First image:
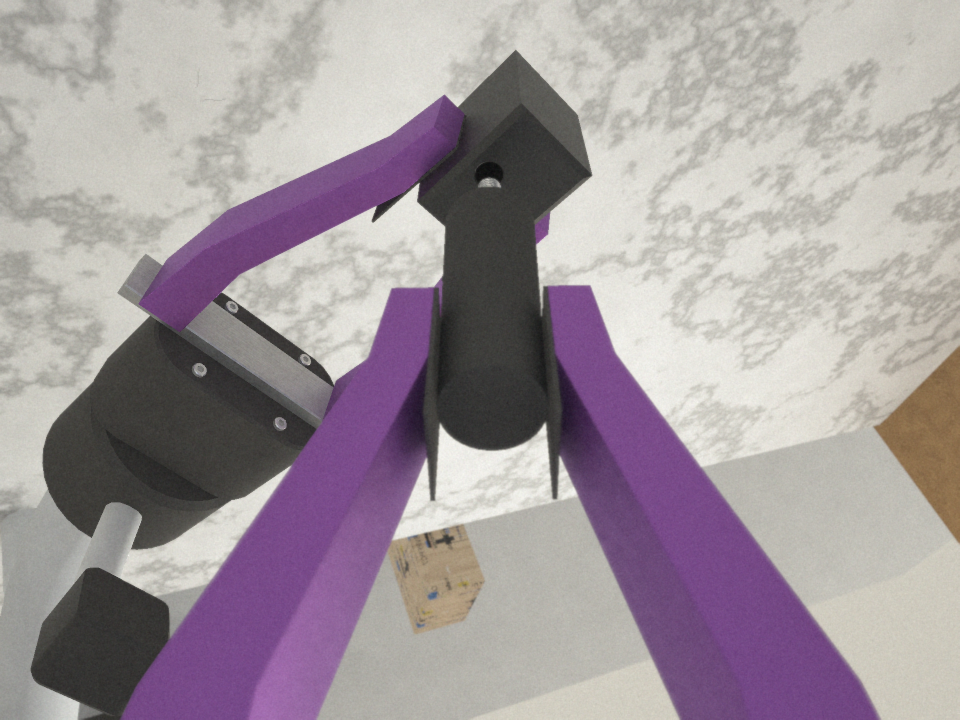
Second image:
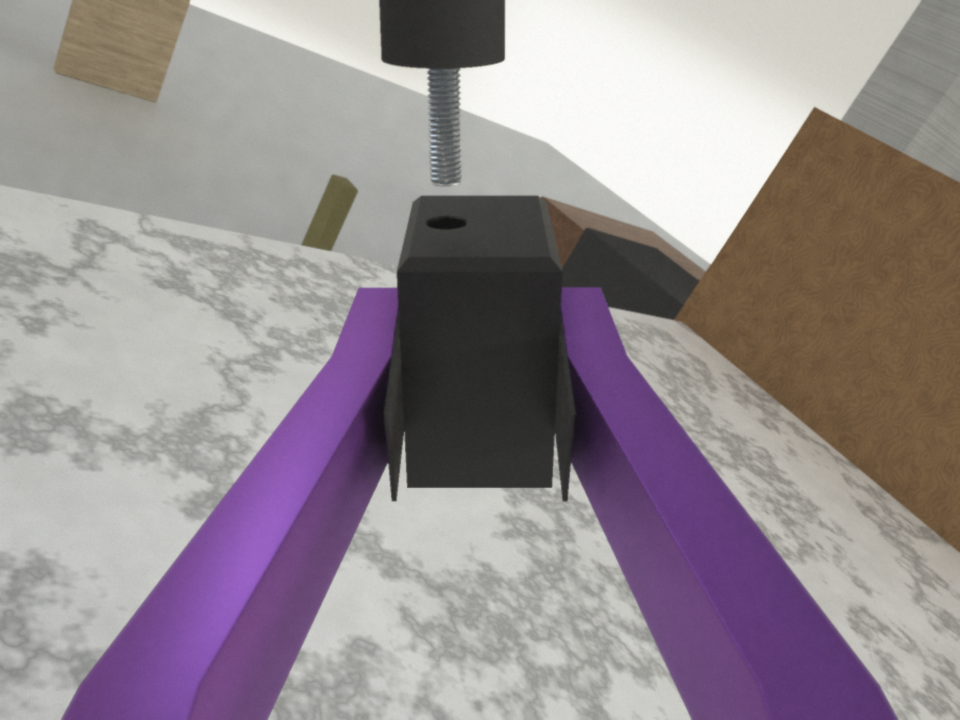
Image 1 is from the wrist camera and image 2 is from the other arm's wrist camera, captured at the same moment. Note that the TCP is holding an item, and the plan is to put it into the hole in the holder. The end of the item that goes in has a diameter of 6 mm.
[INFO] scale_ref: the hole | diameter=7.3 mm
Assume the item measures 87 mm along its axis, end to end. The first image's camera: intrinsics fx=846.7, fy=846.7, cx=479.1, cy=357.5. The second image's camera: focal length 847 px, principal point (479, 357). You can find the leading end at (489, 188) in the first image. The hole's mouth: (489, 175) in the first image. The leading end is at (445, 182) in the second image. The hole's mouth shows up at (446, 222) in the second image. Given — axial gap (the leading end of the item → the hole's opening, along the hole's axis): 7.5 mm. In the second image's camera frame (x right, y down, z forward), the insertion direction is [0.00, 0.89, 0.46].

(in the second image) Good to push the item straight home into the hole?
Yes. It's lined up and straight, so push it straight in.
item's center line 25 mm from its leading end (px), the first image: (490, 235)
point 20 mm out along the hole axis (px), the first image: (489, 210)
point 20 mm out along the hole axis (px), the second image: (444, 111)
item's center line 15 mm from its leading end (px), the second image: (444, 96)
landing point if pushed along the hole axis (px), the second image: (446, 222)
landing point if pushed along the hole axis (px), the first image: (489, 175)
